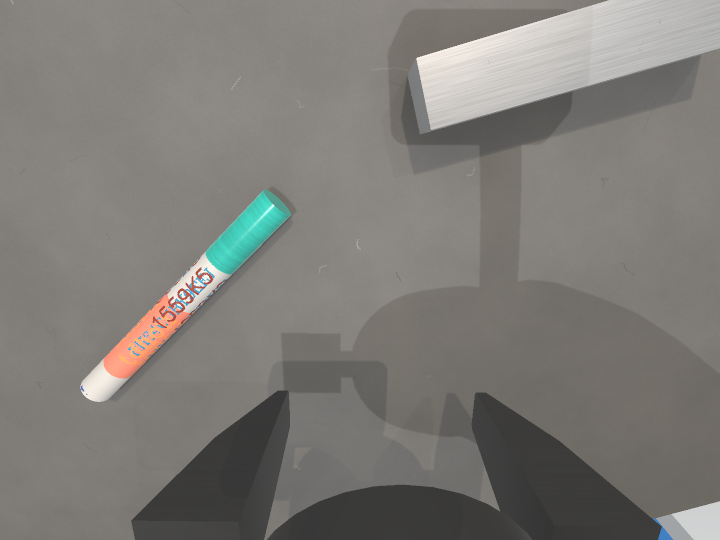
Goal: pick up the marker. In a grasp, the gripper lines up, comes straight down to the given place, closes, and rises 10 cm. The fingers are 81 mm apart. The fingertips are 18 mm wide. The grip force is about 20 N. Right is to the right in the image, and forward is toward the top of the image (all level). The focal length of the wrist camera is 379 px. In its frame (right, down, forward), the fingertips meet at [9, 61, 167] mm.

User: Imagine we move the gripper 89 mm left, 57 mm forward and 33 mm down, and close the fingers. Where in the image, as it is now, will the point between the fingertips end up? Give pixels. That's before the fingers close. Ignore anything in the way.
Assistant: [195, 263]

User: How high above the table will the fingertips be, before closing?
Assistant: 5 mm

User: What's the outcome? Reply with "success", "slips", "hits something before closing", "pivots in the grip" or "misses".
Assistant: success
